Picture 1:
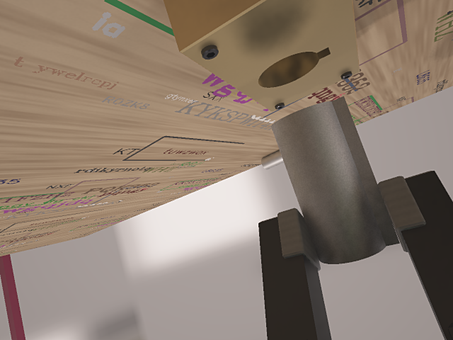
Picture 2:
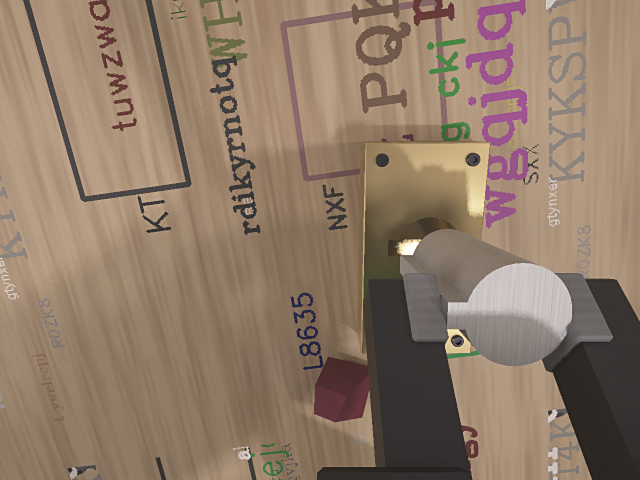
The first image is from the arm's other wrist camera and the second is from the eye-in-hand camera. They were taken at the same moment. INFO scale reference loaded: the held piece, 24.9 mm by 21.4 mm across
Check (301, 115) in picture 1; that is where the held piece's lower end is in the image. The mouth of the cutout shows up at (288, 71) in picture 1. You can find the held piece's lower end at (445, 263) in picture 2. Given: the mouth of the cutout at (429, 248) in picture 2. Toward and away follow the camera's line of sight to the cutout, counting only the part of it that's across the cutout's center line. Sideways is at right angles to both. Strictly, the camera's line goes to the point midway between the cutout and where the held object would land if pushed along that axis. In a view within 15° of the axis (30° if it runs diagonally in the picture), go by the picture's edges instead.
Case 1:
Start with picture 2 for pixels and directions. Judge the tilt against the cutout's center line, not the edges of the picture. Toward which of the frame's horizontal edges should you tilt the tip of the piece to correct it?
Toward the top edge
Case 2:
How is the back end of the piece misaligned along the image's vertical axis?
Tilted up
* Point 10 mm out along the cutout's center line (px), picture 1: (298, 97)
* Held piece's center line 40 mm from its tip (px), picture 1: (343, 229)
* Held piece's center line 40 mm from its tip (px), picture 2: (502, 304)
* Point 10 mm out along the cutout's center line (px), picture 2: (437, 256)
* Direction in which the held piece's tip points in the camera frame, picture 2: [-0.01, -0.17, 0.99]
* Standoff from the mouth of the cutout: 16.2 mm
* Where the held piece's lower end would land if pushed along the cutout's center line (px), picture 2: (432, 248)
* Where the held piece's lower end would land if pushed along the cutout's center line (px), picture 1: (285, 72)
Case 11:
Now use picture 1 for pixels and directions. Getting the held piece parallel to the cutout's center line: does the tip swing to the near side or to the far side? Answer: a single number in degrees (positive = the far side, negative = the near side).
5.3
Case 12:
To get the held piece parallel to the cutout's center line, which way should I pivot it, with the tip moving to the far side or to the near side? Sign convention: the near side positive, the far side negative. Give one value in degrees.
-5.3
